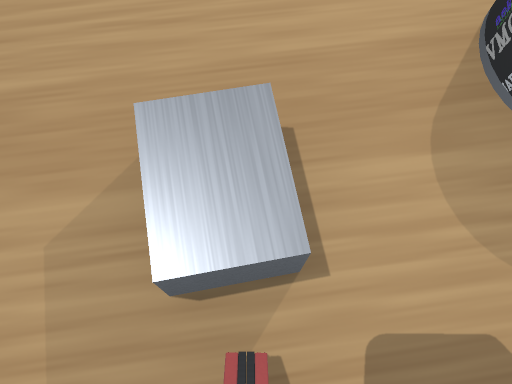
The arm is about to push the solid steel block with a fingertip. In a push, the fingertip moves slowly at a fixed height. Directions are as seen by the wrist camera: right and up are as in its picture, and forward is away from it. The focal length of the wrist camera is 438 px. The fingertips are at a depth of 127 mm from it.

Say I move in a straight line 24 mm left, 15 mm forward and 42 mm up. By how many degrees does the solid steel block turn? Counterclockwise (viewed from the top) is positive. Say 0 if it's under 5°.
-30
